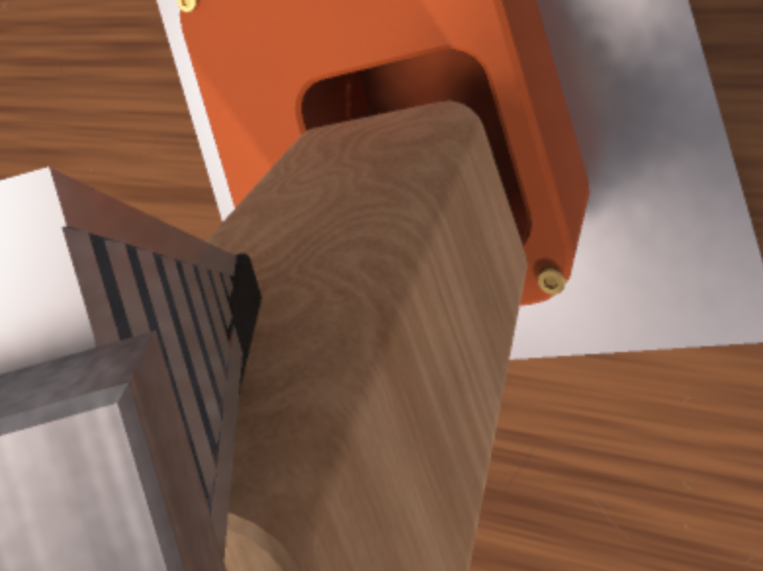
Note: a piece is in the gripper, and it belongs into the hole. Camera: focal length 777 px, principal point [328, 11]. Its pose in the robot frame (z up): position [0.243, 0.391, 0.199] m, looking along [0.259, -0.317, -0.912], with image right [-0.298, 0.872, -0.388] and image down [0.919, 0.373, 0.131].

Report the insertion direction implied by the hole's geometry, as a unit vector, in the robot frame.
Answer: [0.00, 0.00, -1.00]

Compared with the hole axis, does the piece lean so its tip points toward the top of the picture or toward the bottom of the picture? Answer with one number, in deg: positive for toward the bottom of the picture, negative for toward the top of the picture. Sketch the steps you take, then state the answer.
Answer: Tip at [407, 205]
50 mm back along its center line: [322, 376]
If it were straight, that would be at [305, 330]
The difference has a component of 44.2 px toward the bottom of the picture
At about 6.43 px/mm, that's 44.2 / 6.43 = 6.9 mm
Its back end leans asin(6.9 / 50) = 8° that way, so its tip points toward the top of the picture
Answer: -8

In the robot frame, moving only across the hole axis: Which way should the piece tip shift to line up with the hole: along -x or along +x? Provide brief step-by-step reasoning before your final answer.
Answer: Move right ≈ -2.2 mm, along [-0.32, 0.95, 0.00]
Move toward the bottom of the picture ≈ -6.5 mm, along [0.95, 0.32, 0.00]
x: -2.2 × -0.32 + -6.5 × 0.95 = -5.5 mm
Answer: -x

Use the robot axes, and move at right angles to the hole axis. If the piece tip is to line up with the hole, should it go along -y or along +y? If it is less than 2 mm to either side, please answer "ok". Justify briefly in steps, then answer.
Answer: Move right ≈ -2.2 mm, along [-0.32, 0.95, 0.00]
Move toward the bottom of the picture ≈ -6.5 mm, along [0.95, 0.32, 0.00]
y: -2.2 × 0.95 + -6.5 × 0.32 = -4.2 mm
Answer: -y

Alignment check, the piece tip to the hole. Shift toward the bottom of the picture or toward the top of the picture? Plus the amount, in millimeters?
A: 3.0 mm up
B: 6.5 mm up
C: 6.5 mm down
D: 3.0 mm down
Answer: B

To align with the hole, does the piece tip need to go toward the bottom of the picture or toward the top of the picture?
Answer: Up

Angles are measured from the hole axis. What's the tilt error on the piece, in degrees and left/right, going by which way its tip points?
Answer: 3° left

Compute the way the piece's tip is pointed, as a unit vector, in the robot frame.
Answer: [-0.11, -0.09, -0.99]
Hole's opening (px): [407, 163]
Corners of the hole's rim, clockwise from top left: [291, 87], [476, 42], [535, 247], [345, 272]
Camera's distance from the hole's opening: 16.7 cm
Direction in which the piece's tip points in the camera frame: [0.34, -0.27, 0.90]
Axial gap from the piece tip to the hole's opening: 6.4 mm
